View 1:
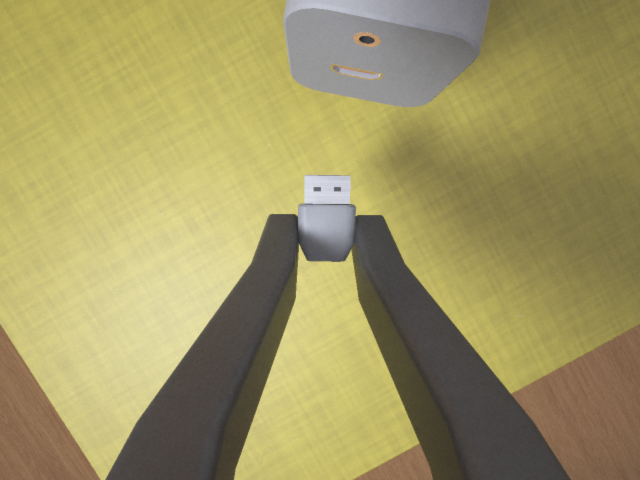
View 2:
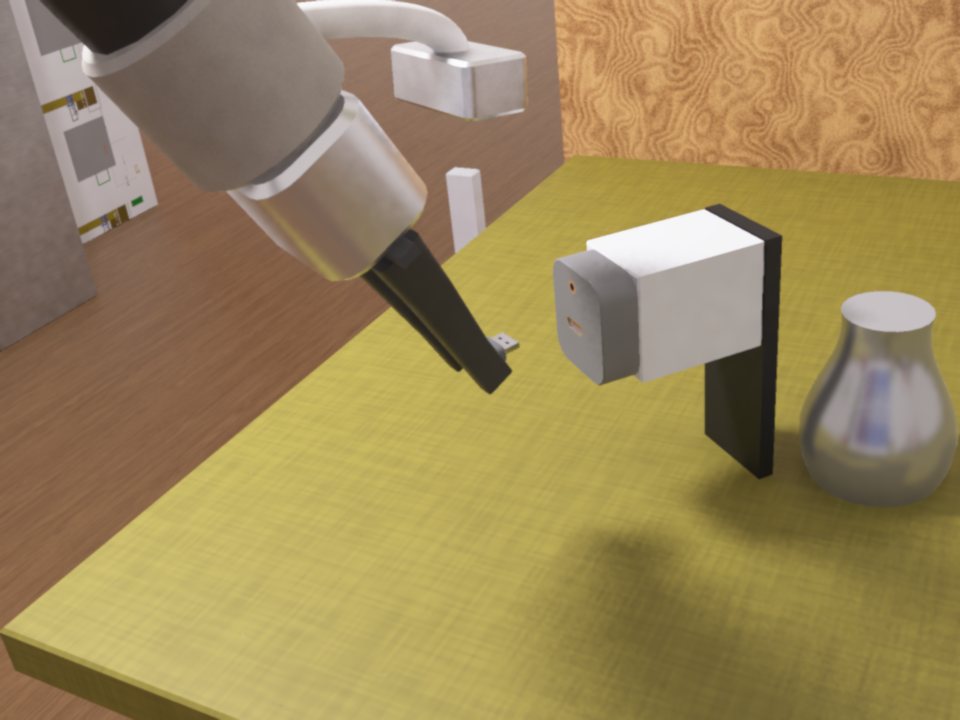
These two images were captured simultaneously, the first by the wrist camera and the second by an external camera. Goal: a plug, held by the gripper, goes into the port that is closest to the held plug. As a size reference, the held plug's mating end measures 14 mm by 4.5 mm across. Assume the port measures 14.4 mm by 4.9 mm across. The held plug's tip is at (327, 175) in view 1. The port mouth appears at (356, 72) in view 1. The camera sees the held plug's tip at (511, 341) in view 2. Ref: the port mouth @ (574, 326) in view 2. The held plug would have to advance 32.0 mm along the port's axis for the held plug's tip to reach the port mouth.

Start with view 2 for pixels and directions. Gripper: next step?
Tilt the plug's back end 9.0 degrees up in the image and 5.9 degrees away from the camera, pivoting on its tip. Shift the plug 1.9 mm down in the image and 2.5 mm towards the camera. Then guide it straight in.
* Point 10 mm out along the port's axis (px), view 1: (350, 105)
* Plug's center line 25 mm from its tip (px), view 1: (326, 254)
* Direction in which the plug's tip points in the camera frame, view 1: [0.01, -0.99, -0.16]
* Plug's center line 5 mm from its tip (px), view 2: (503, 345)
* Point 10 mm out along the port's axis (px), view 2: (556, 332)
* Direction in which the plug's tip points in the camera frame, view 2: [0.83, -0.41, 0.39]
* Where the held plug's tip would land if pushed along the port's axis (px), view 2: (571, 323)
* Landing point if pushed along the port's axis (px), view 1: (346, 70)
